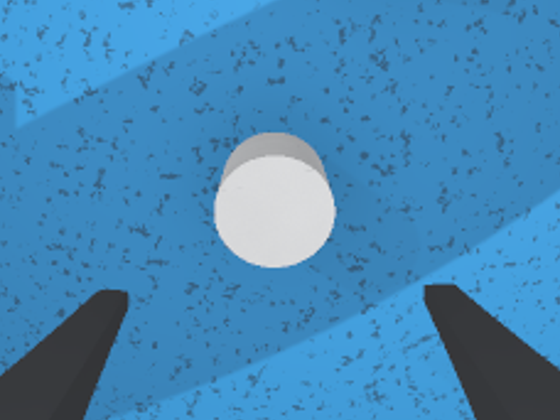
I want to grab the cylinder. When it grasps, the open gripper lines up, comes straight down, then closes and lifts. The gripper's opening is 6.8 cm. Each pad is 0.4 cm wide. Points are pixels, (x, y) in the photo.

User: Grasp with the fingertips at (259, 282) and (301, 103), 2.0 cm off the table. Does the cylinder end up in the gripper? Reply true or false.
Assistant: true
